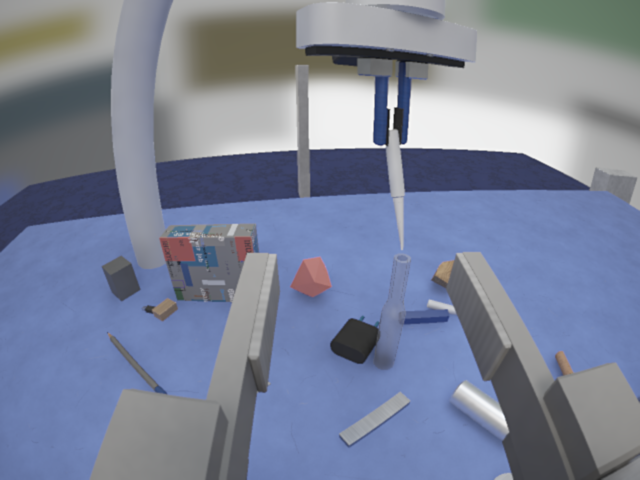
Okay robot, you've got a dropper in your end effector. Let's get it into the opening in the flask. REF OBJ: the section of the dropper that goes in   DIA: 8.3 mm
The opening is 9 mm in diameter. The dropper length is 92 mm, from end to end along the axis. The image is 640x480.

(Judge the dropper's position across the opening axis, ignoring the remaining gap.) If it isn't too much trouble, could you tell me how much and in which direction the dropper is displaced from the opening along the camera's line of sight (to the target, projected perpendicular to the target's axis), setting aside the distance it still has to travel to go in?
4 mm toward the camera

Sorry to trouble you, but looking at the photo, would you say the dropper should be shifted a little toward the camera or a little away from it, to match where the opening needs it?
away

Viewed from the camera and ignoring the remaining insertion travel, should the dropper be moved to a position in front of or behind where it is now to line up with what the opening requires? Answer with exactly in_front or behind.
behind

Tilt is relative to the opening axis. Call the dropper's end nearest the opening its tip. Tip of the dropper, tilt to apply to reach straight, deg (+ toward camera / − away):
-14°

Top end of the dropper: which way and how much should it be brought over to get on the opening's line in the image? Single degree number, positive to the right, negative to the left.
12°

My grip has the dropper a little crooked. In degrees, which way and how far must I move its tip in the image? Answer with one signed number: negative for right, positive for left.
12°

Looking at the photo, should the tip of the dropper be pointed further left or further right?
It should be pointed further left.

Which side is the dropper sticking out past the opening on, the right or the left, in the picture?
left
